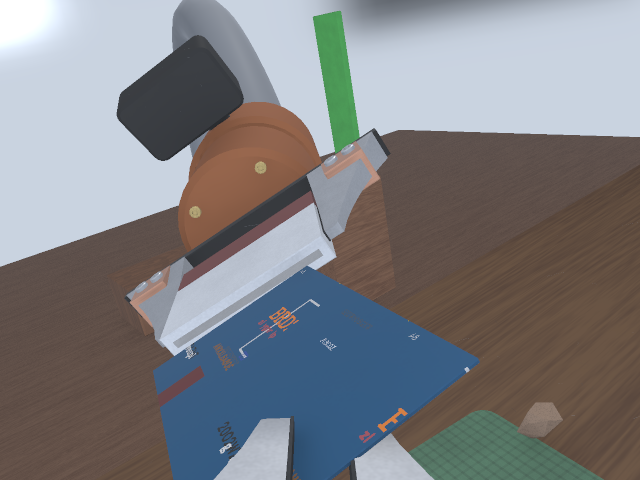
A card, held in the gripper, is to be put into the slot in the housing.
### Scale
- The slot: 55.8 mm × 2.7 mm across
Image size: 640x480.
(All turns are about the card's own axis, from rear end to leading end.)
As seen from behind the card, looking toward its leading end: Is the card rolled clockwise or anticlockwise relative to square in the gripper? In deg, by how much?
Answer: anticlockwise, 29°

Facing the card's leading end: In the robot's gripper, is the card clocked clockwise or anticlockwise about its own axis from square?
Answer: clockwise
